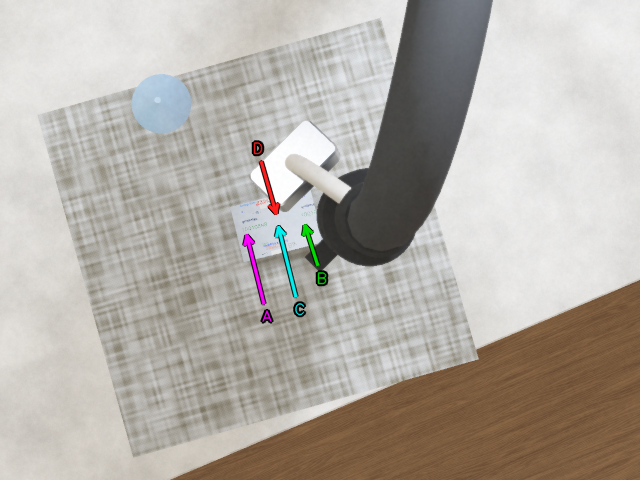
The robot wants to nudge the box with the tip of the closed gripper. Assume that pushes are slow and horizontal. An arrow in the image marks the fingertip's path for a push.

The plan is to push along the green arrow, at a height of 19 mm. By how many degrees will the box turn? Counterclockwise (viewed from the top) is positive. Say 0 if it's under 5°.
28

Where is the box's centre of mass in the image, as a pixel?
(277, 225)
